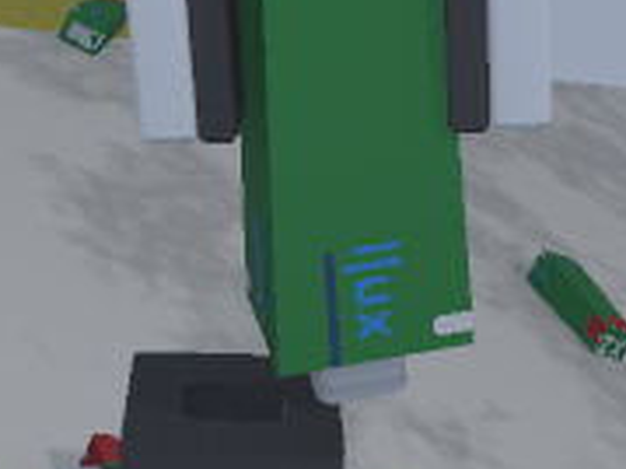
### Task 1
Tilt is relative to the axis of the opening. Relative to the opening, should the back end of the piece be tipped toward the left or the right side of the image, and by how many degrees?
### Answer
Toward the right side, 6 degrees
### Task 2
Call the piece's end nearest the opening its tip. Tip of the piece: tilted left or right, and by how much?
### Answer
Right by 6°
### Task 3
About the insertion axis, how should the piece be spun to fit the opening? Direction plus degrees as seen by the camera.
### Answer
CW 11°
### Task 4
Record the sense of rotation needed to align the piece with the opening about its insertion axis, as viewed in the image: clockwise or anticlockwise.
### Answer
clockwise
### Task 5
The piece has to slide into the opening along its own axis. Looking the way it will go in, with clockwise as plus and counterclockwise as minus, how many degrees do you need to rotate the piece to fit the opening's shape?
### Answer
+11°
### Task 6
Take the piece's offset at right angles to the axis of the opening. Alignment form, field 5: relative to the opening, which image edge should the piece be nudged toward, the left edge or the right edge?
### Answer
Left edge
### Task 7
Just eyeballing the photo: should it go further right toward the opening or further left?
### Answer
It should go further left.
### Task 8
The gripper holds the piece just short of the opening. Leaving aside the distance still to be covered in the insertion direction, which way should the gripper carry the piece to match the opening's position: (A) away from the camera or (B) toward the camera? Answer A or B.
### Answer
B
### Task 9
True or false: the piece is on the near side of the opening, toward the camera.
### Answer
False
